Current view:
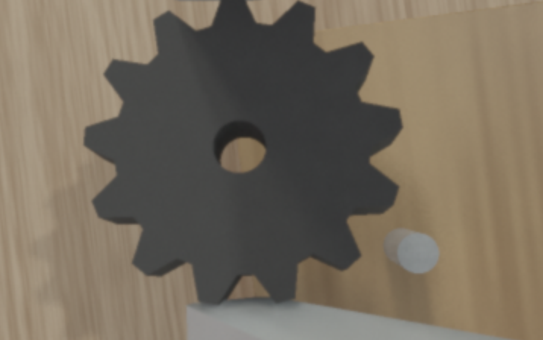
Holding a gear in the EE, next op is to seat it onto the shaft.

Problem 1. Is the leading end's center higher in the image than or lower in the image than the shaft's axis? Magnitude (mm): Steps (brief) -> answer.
Leading end at x=244, y=161, shaft at x=418, y=253
Gap along the axis ≈ 19.5 mm
Pushed straight on, it lands at x=248, y=164
Its miss has a component of 88.2 px up in the image
Scale that way ≈ 5.34 px/mm
Offset = 88.2 / 5.34 = 16.5 mm
Answer: Higher, 16.5 mm
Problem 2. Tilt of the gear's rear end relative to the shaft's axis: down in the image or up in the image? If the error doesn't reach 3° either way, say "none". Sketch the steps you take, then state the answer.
Leading end at x=244, y=161
10 mm back along its center line: x=241, y=153
If it were straight, that would be at x=242, y=159
The difference has a component of 5.5 px up in the image
At about 6.18 px/mm, that's 5.5 / 6.18 = 0.9 mm
Its rear end leans asin(0.9 / 10) = 5° that way, so its leading end points down in the image
Answer: Up
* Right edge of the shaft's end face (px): x=438, y=253
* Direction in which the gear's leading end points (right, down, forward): [0.18, 0.12, 0.98]
